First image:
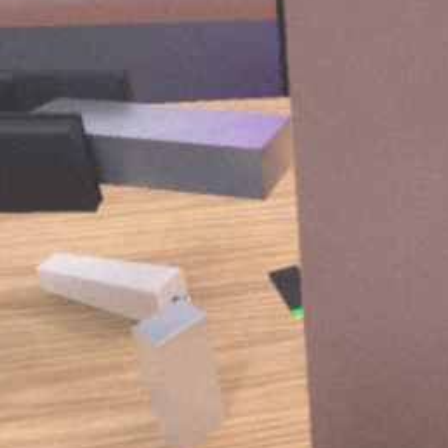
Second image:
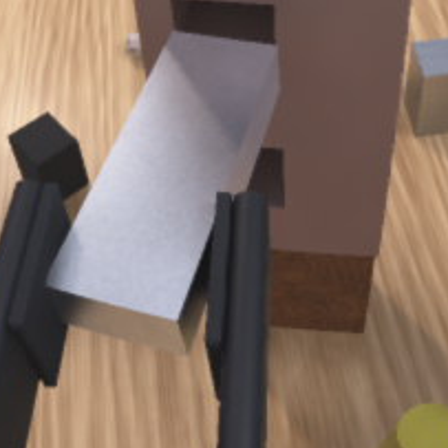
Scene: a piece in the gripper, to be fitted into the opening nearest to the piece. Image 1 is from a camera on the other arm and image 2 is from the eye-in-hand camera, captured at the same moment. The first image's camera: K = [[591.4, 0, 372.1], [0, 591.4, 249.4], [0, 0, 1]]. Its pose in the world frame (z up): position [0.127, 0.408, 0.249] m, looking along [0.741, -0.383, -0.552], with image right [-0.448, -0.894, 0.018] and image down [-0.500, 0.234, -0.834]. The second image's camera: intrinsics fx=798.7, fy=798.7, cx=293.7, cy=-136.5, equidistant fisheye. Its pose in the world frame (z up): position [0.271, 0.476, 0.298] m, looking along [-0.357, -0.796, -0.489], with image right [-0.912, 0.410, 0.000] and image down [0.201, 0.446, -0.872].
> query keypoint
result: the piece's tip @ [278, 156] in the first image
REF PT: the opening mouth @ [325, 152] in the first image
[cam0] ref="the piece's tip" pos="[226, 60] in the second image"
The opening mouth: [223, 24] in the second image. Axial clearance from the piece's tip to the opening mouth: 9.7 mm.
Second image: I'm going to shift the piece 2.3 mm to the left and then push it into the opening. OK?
No. Swing the piece's back end 6 degrees to the right, pivoting on its leading end. Then make that move, and push it straight in.
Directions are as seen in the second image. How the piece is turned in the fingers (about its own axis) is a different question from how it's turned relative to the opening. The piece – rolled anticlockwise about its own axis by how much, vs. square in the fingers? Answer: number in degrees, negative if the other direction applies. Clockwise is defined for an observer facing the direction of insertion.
2
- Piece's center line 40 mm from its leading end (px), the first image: [104, 140]
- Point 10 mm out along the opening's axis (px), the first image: [278, 150]
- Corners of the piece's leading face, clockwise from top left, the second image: [172, 30], [277, 45], [279, 89], [179, 74]
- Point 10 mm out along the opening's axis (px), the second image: [214, 59]
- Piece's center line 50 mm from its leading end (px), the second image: [129, 289]
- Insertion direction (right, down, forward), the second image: [0.10, -0.49, 0.87]
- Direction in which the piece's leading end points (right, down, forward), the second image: [0.22, -0.48, 0.85]
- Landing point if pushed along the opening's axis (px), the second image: [235, 26]
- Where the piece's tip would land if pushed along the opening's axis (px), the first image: [323, 158]
